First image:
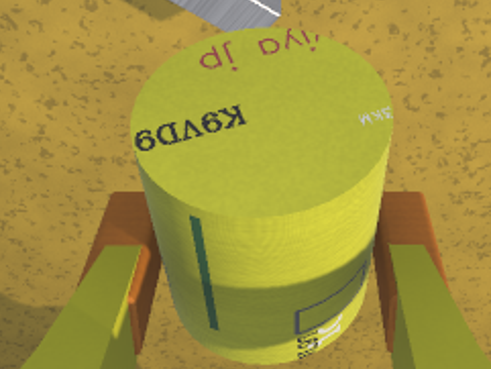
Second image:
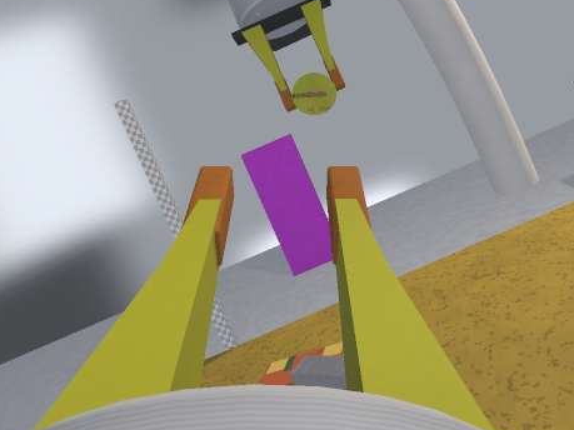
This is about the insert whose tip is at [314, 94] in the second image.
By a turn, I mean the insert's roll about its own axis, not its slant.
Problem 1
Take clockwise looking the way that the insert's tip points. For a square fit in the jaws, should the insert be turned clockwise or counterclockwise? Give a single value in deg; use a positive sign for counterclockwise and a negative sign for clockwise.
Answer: -20
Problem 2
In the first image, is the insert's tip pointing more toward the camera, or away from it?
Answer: Away
